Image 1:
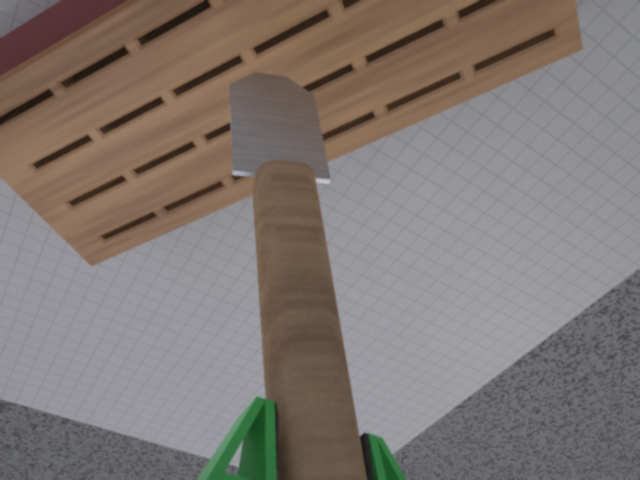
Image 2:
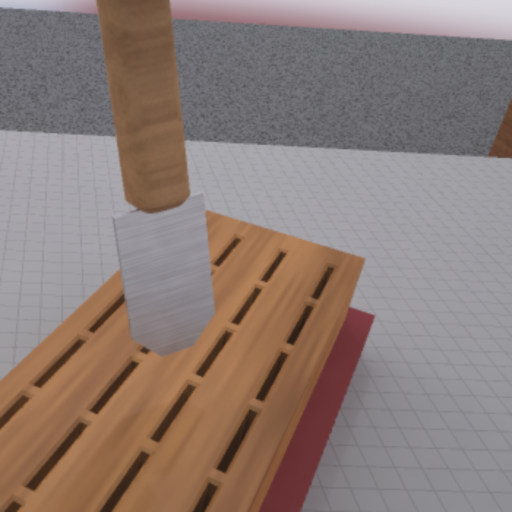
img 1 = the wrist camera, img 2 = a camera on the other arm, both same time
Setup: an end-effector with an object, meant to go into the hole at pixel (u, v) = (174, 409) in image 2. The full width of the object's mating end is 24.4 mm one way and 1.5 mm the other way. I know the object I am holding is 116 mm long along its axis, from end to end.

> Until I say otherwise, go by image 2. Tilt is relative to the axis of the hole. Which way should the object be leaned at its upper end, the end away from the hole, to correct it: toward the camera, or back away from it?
Toward the camera
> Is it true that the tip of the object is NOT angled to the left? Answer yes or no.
yes
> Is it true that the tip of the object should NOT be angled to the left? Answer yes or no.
no
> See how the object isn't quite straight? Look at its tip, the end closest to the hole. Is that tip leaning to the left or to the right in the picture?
Right
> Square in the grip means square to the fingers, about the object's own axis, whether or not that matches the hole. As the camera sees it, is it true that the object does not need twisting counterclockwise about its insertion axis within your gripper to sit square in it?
Yes
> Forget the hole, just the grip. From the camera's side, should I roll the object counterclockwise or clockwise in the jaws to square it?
clockwise
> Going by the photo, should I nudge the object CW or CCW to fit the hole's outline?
Nudge it 39° CCW.
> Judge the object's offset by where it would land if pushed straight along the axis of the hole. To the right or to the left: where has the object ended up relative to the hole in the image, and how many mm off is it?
To the left, 2.3 mm
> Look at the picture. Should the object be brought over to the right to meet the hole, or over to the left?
right
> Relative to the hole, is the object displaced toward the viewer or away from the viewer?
Away from the viewer
